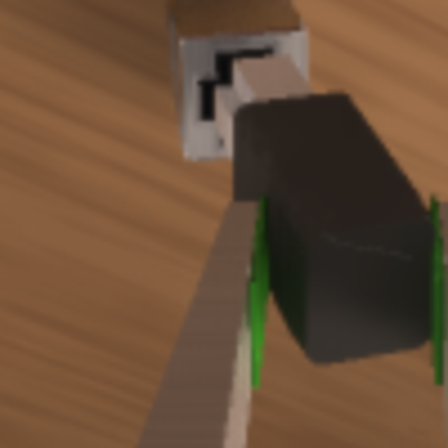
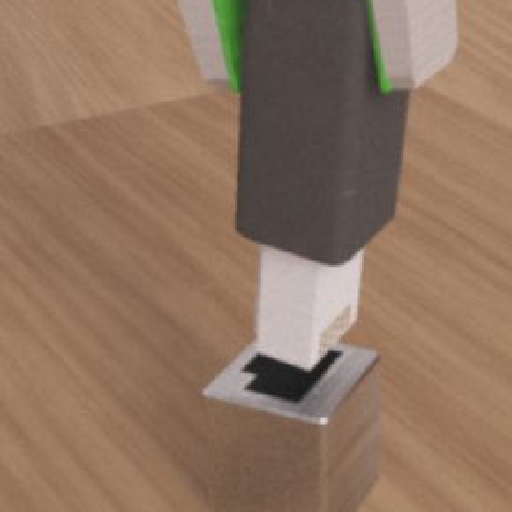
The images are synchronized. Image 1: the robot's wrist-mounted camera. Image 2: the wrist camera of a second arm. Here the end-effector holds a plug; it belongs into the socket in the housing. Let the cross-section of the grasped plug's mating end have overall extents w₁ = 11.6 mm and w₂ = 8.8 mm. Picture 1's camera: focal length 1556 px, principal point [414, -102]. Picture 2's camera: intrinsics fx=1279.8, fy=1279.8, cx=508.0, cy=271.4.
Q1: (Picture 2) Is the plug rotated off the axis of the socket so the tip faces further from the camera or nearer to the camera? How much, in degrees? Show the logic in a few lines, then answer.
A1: If it were straight, the plug would be seen about 59° from end-on
It's seen about 55° from end-on
Its rear end leans 59 - 55 = 4° nearer to the camera, so its tip points further from the camera
Answer: Further, 4°

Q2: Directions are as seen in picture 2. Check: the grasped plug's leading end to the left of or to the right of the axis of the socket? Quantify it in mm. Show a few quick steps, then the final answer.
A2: Tip at [307, 337], socket at [294, 370]
Gap along the axis ≈ 4.4 mm
Pushed straight in, it lands at [307, 368]
Its miss has a component of 13.3 px to the right
Scale that way ≈ 8.66 px/mm
Offset = 13.3 / 8.66 = 1.5 mm
Answer: Right, 1.5 mm

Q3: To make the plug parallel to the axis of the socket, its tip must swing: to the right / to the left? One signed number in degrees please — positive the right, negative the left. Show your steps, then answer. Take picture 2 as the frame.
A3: Tip at [307, 337]
30 mm back along its center line: [327, 100]
If it were straight, that would be at [303, 91]
The difference has a component of 23.3 px to the right
At about 9.72 px/mm, that's 23.3 / 9.72 = 2.4 mm
Its rear end leans asin(2.4 / 30) = 5° that way, so its tip points to the left
Answer: 5
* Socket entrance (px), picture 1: [246, 96]
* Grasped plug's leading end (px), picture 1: [260, 101]
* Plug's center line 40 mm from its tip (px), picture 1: [358, 269]
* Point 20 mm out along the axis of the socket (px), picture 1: [268, 166]
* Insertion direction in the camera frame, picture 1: [-0.22, -0.27, 0.94]
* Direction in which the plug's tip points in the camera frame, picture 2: [-0.15, 0.84, 0.52]
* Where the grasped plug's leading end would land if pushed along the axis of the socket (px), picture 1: [256, 87]

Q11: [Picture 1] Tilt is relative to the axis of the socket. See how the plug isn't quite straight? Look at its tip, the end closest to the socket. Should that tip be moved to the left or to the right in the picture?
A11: Right
